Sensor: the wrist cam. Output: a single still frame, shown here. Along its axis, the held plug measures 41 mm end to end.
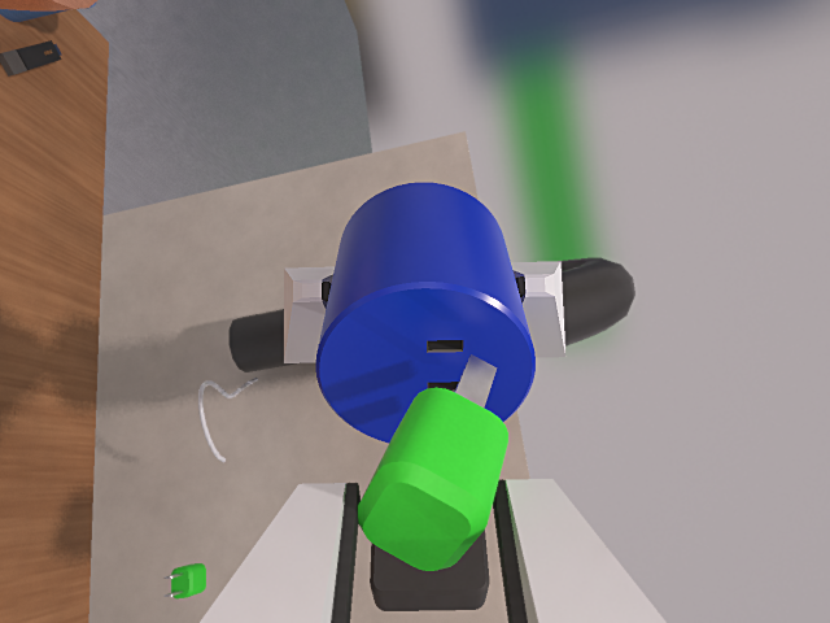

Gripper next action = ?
Swing the held plug's tail end 17° right and 7° farther from the camera, pivoting on its tip. Turn it 23° counterclockwise, as seen from its tail end. Shift the held plug 5.5 mm left and 0.9 mm farther from the camera. Then guide it straight in.
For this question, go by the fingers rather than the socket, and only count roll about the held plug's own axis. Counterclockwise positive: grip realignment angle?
+24°
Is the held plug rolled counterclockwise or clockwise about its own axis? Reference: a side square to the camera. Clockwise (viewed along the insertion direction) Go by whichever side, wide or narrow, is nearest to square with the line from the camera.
Clockwise
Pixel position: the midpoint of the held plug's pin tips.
(470, 381)
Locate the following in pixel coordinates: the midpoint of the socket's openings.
(444, 367)
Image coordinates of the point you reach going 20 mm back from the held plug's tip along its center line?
(447, 443)
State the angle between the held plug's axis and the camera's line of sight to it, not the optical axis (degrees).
39
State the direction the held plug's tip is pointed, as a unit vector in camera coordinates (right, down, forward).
[0.31, -0.49, 0.81]
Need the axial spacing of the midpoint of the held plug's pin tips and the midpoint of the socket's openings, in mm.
6.6
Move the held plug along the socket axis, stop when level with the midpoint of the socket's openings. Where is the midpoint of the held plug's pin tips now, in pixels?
(468, 362)
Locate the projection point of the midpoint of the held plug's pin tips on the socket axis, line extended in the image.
(446, 387)
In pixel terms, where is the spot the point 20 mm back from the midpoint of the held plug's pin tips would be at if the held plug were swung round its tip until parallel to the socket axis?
(479, 452)
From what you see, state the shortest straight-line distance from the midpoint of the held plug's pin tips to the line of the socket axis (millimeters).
5.6
